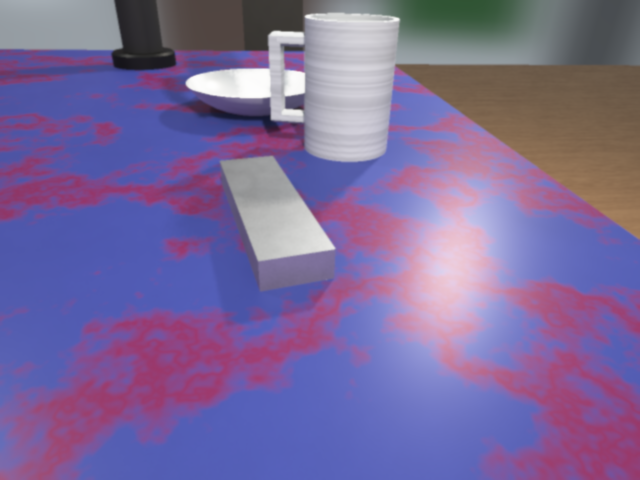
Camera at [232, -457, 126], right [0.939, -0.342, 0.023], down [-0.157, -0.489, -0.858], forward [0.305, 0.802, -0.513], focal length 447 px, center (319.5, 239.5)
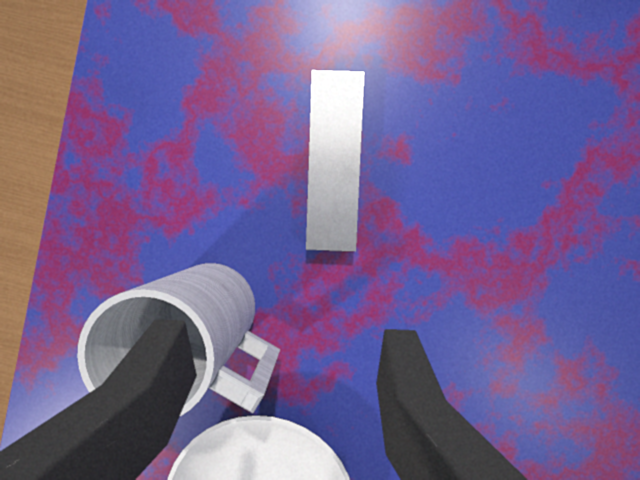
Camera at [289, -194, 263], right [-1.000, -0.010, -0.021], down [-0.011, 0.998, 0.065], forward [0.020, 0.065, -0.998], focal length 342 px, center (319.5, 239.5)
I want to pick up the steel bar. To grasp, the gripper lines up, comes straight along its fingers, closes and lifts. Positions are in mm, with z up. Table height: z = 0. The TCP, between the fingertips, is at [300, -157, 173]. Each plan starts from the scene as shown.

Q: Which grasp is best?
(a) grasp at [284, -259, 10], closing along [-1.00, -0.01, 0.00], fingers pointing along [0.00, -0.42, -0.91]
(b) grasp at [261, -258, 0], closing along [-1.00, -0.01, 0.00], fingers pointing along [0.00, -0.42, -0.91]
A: (a)

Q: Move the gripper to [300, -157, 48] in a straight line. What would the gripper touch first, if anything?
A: The mug

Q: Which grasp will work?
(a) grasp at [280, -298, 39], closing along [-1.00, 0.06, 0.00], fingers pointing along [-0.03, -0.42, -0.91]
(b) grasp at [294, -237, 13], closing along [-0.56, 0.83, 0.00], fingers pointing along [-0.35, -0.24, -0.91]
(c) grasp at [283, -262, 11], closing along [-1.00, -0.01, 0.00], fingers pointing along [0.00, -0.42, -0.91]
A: (c)

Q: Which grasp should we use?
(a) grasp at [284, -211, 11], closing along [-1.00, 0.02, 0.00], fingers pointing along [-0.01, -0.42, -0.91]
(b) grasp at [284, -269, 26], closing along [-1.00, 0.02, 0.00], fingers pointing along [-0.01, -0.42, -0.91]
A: (a)

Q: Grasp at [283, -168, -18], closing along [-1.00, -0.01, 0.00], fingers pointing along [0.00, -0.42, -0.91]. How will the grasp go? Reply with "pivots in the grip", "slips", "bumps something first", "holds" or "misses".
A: bumps something first

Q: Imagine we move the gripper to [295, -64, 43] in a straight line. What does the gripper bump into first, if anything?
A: The mug
